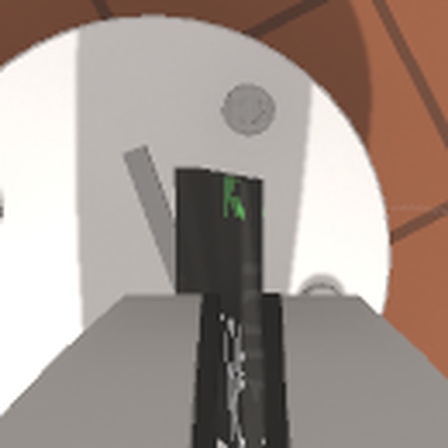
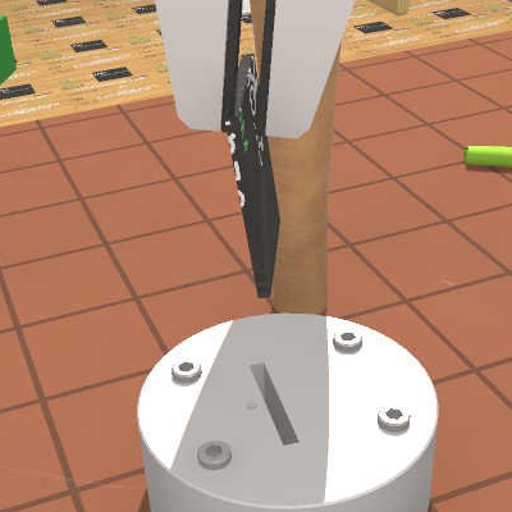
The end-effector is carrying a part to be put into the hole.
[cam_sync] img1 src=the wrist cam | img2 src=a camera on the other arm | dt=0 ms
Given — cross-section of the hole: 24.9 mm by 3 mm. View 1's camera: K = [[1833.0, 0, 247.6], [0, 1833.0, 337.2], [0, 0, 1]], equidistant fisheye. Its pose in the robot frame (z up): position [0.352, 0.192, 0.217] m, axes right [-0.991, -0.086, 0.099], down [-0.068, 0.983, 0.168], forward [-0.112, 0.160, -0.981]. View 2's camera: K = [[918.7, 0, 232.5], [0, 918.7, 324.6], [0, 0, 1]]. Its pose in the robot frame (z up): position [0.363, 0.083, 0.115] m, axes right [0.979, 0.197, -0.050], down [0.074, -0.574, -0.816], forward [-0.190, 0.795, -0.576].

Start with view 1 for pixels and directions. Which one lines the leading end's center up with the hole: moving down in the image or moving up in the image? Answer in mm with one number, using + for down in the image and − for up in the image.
0
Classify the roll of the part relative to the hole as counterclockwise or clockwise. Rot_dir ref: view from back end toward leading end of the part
Clockwise
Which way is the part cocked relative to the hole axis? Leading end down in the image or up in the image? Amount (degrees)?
Down, 2°
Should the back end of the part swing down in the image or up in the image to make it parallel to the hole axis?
Down
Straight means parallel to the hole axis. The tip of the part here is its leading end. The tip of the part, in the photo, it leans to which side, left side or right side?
left
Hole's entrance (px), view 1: (170, 246)
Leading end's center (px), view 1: (185, 284)
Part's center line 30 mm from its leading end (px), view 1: (247, 318)
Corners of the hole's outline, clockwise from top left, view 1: (122, 153), (146, 144), (218, 338), (195, 347)
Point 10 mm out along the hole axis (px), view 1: (175, 257)
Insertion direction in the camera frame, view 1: [-0.10, -0.17, 0.98]
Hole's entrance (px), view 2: (272, 401)
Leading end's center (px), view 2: (270, 257)
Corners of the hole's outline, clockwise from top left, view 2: (249, 365), (263, 362), (299, 442), (283, 445)
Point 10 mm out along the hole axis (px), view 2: (271, 360)
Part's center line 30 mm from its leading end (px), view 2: (242, 95)
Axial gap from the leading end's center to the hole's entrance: 33 mm
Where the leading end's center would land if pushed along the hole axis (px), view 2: (274, 401)
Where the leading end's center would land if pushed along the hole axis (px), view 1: (168, 246)
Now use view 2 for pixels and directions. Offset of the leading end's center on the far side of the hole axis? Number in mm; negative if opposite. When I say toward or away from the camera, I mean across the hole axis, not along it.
0
